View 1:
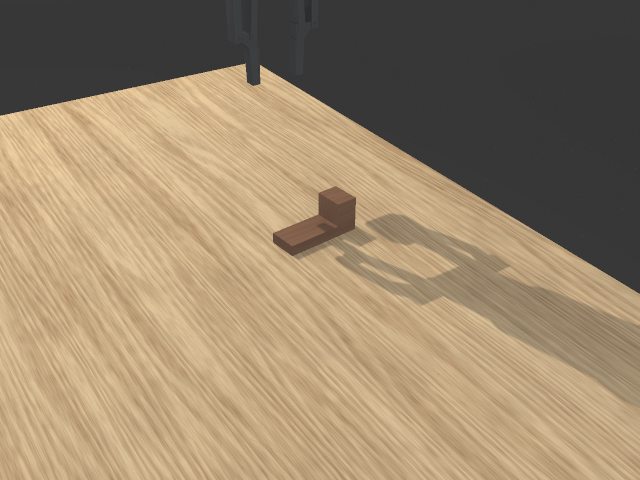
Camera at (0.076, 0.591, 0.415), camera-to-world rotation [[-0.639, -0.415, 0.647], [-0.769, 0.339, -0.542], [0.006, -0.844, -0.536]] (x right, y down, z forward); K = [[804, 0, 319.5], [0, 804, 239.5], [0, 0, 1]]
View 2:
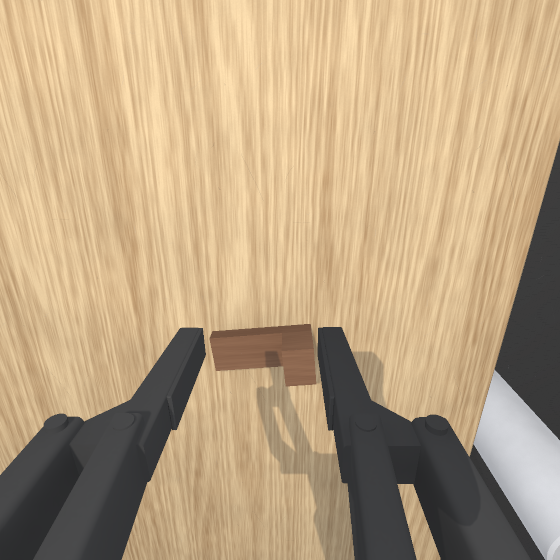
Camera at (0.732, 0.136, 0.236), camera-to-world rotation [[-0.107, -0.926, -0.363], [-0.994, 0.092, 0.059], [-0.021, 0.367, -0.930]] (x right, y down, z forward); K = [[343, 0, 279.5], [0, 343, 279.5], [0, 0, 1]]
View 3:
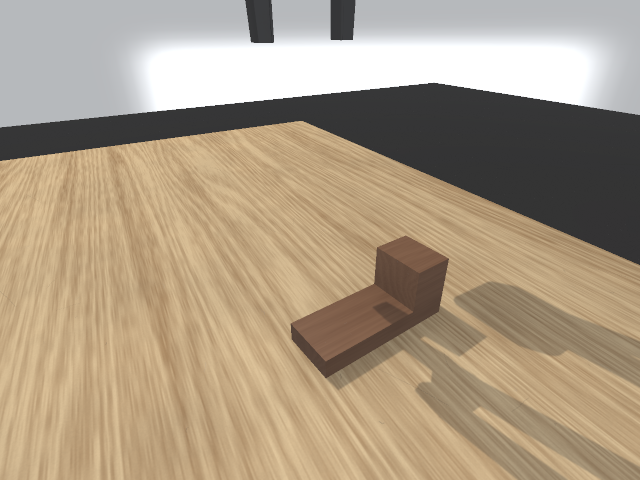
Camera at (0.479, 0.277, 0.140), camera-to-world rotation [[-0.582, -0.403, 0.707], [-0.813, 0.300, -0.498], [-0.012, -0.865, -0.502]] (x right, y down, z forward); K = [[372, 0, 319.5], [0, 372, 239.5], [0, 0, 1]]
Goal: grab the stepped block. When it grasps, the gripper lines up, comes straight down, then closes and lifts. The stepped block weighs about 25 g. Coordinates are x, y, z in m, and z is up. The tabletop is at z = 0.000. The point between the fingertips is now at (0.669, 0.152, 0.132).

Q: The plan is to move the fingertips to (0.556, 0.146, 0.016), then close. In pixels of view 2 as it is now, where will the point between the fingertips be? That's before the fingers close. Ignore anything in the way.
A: (296, 384)

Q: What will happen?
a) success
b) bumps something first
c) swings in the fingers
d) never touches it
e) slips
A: d

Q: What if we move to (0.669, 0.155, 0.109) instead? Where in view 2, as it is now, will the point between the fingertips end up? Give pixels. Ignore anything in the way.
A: (257, 312)

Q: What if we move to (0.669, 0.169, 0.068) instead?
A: (236, 279)
